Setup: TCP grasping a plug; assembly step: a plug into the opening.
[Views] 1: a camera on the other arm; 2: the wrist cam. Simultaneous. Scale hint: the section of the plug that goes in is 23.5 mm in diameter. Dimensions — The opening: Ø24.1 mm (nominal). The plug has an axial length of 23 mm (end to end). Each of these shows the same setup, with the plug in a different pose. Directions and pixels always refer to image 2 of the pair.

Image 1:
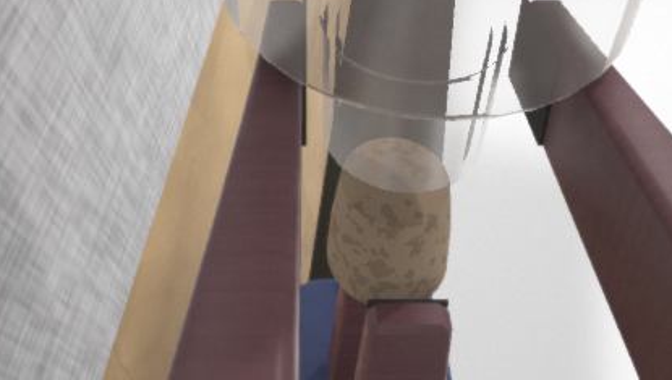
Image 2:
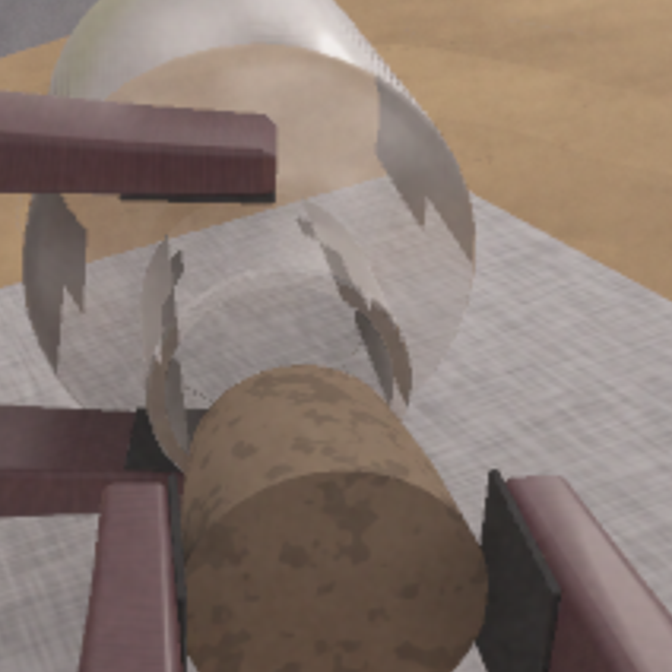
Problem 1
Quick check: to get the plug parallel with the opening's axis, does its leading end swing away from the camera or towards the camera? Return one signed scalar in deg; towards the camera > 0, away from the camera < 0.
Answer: 0
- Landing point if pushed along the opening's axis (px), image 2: (278, 393)
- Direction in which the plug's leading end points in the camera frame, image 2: [-0.01, -0.46, 0.89]

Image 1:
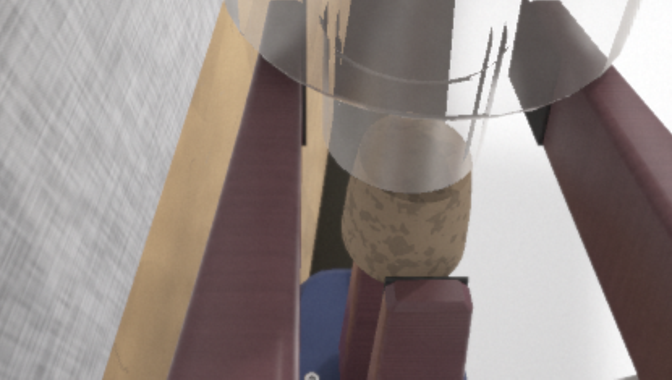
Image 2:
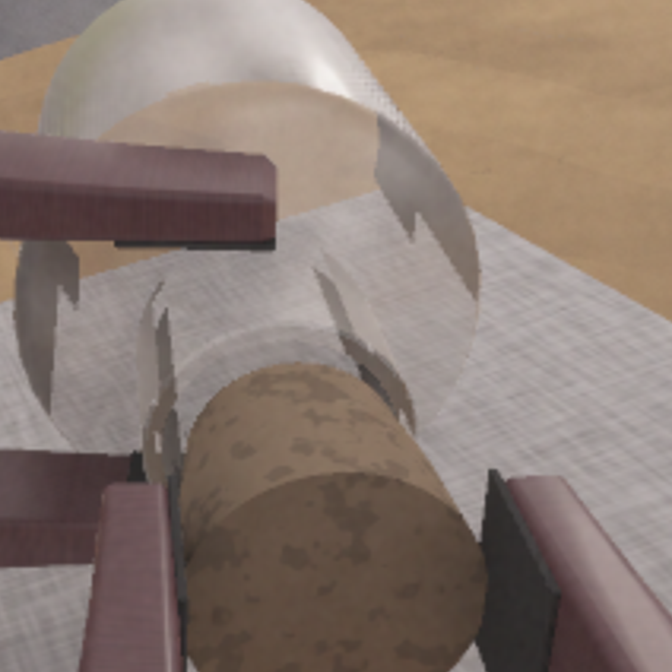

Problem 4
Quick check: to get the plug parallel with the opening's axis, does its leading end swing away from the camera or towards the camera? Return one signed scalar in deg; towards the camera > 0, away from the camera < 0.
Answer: -1
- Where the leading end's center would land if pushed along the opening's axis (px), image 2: (281, 421)
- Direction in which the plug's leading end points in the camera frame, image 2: [-0.03, -0.48, 0.88]

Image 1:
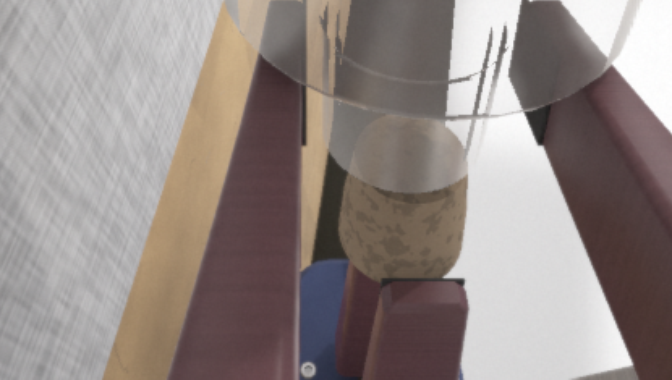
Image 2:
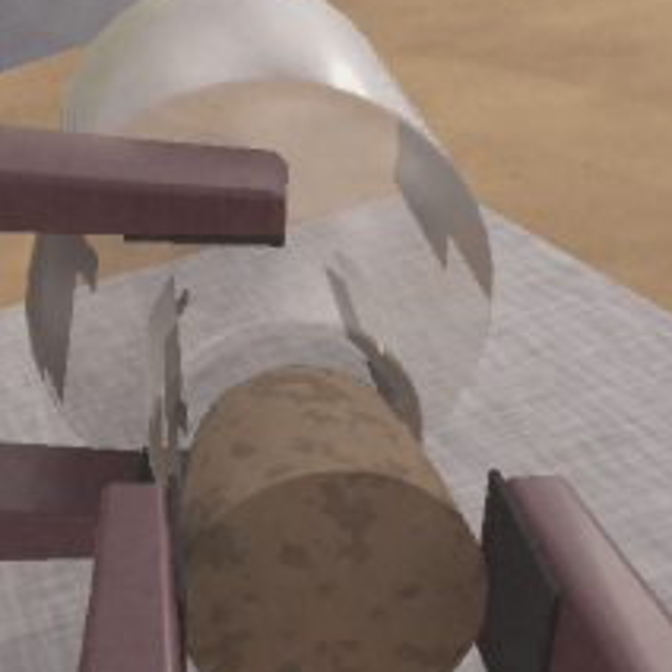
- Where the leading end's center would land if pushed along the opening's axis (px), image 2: (288, 423)
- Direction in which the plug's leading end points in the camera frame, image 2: [-0.01, -0.46, 0.89]
